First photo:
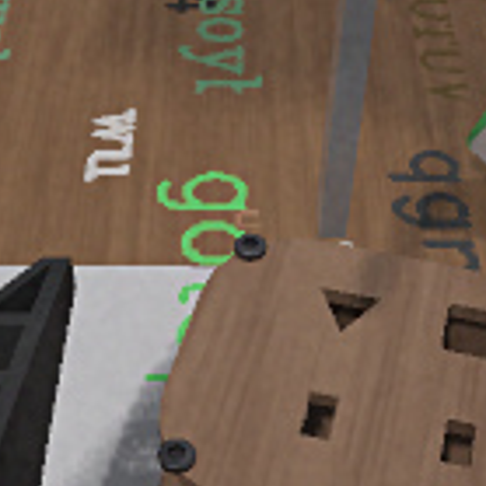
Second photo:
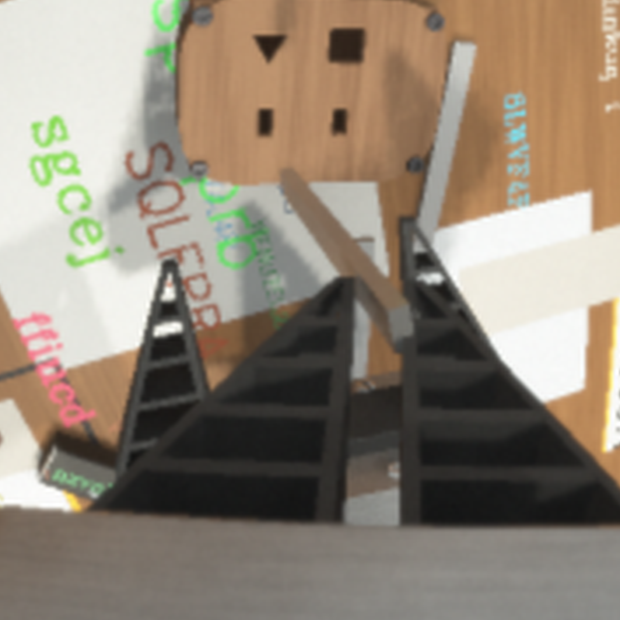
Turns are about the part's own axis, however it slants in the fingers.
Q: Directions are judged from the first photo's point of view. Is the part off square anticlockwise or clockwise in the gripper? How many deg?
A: 10.6 degrees anticlockwise
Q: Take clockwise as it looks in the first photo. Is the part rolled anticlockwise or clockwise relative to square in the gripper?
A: anticlockwise
